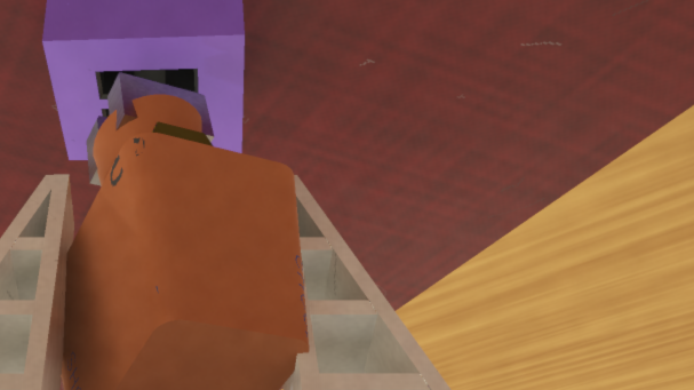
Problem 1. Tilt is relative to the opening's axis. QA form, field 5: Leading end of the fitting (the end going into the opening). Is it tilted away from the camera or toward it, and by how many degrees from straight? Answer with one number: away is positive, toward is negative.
10.7°
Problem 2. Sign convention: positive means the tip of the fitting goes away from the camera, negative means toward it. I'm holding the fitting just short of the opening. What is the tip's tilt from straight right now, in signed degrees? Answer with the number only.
10.7
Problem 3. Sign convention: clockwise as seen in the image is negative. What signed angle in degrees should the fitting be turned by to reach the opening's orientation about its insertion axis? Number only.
26.8
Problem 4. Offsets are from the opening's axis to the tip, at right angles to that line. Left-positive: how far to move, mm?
-0.6 mm
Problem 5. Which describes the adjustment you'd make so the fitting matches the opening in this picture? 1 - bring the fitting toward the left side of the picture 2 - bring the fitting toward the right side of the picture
2
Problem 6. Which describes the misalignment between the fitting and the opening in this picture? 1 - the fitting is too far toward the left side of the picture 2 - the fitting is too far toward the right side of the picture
1
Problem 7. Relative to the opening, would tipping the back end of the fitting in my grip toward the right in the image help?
No
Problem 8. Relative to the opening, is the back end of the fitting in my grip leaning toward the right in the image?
Yes
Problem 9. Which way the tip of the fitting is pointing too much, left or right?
It points too much to the left.
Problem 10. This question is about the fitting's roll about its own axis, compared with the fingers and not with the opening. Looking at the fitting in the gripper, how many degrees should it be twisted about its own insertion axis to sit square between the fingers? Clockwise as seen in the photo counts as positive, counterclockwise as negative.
-23.5°
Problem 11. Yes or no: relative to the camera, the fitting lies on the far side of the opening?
No
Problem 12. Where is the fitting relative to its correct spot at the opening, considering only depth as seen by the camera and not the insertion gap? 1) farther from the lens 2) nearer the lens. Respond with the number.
2
